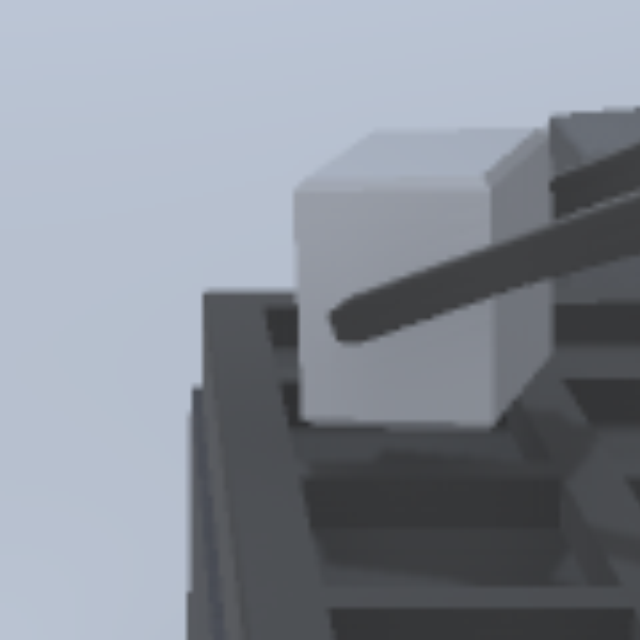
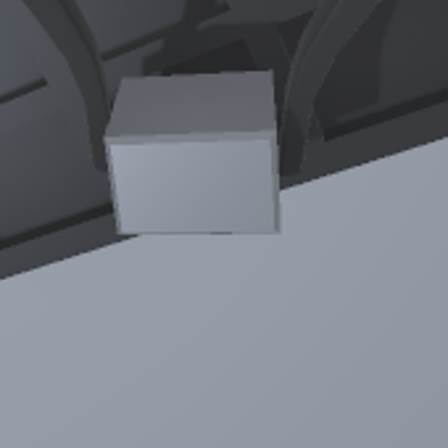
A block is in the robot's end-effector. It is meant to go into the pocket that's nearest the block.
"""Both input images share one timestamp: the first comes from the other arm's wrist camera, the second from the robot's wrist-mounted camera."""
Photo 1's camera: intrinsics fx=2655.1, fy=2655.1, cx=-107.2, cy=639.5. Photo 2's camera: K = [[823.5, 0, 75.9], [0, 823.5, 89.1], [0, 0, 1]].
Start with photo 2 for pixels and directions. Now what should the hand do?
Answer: Swing the block's rear end 3 degrees left and 3 degrees to the near side, pivoting on its leading end. Turn it 20 degrees counterclockwise, as seen from its rear end. Shift the block 3 mm to the far side. Then push it straight in.
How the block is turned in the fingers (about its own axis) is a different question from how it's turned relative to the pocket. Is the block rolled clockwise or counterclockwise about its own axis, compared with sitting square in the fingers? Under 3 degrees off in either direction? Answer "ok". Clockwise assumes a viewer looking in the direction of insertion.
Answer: counterclockwise
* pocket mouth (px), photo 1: (408, 418)
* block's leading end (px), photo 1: (431, 394)
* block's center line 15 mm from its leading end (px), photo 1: (427, 239)
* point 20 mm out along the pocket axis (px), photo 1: (415, 214)
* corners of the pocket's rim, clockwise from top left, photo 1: (278, 381), (508, 379), (553, 461), (296, 462)
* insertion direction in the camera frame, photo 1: [0.03, 0.94, 0.33]
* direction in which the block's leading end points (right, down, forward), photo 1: [0.09, 0.94, 0.34]
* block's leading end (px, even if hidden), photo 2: (200, 118)
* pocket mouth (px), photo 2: (188, 125)
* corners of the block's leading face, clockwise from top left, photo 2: (128, 80), (266, 73), (270, 155), (138, 159)
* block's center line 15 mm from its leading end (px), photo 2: (195, 161)
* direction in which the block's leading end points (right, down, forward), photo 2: [0.18, -0.43, 0.89]
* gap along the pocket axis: 3 mm
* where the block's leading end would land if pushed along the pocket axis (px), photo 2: (201, 110)
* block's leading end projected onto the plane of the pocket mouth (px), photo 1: (429, 427)
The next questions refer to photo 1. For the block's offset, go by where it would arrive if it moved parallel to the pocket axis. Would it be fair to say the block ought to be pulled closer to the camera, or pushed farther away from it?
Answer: pushed
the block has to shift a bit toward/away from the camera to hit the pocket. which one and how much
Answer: away, 3 mm
